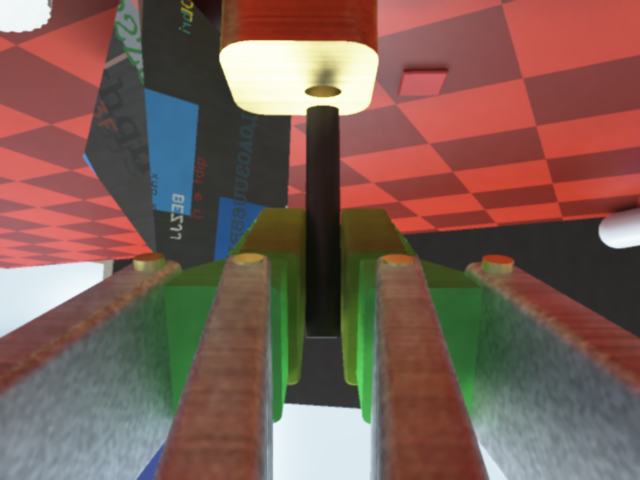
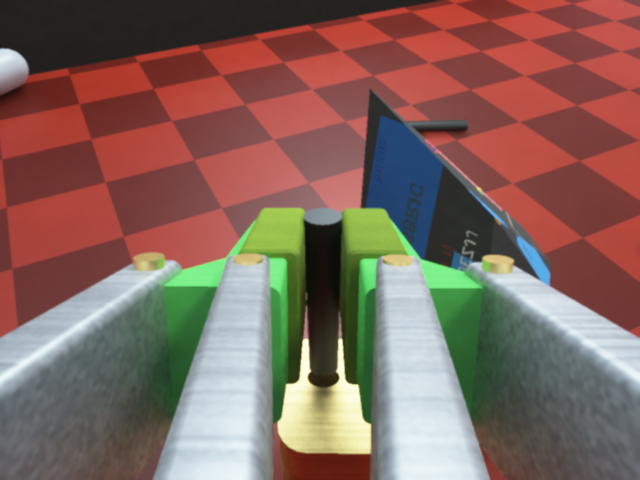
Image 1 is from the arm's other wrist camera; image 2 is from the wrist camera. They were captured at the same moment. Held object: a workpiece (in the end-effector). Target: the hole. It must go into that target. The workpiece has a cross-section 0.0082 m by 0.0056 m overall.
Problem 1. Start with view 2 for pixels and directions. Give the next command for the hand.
It's lined up and straight, so slide it straight in.
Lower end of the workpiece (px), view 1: [322, 109]
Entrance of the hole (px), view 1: [322, 91]
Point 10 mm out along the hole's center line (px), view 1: [322, 130]
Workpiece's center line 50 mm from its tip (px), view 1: [323, 316]
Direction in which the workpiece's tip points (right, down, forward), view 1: [0.00, -0.98, 0.19]
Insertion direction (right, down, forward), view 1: [0.01, -0.98, 0.19]
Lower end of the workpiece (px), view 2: [323, 367]
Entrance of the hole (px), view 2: [323, 377]
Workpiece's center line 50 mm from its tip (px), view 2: [322, 232]
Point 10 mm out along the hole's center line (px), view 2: [323, 356]
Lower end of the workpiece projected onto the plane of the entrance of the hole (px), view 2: [323, 376]
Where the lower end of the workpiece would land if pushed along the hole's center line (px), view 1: [322, 92]
